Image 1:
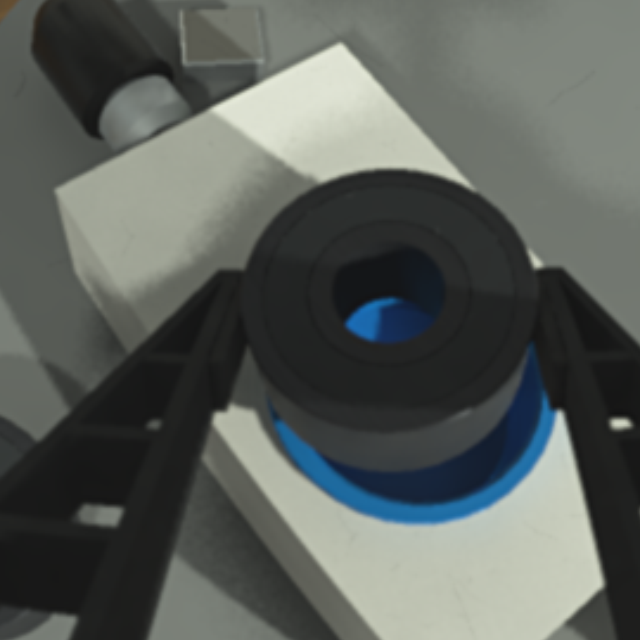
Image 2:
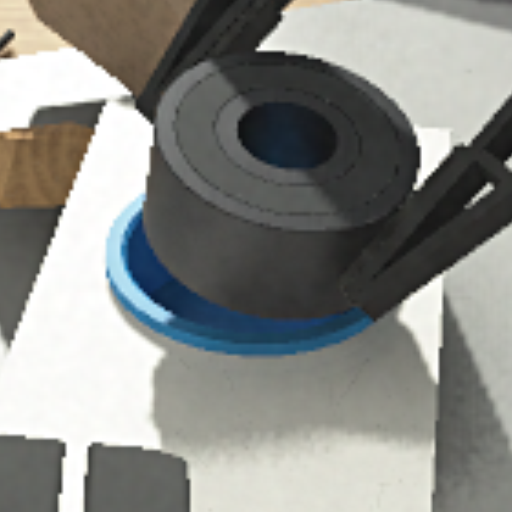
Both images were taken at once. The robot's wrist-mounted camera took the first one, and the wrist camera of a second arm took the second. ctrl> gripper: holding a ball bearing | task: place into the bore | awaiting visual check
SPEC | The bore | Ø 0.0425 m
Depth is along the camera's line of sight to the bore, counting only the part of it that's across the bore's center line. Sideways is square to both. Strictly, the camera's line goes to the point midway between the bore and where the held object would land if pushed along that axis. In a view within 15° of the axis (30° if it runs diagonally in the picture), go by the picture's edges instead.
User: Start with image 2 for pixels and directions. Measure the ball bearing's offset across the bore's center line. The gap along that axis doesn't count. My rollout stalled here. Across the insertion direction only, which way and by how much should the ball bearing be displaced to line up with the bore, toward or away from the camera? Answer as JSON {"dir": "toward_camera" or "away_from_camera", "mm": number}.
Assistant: {"dir": "away_from_camera", "mm": 5.5}
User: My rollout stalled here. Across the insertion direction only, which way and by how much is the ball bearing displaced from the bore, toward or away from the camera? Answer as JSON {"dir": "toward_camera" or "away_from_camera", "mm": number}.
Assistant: {"dir": "toward_camera", "mm": 5.5}
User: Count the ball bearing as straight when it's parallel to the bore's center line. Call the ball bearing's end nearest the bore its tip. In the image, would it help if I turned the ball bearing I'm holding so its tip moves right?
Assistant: Yes
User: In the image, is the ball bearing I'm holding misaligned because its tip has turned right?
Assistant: No
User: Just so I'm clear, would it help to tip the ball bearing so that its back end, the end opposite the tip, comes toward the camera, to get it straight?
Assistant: No
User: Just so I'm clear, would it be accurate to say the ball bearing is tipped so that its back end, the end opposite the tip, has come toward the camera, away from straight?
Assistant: Yes
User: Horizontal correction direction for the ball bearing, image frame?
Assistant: left
